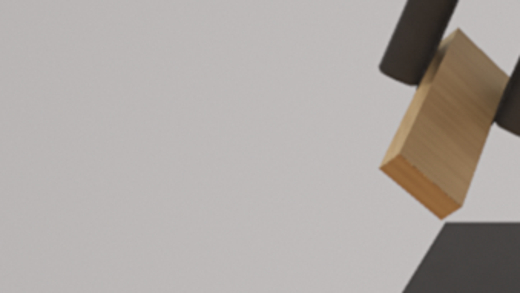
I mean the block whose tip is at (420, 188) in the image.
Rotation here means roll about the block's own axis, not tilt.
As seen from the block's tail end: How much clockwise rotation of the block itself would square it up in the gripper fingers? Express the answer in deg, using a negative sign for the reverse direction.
22.9
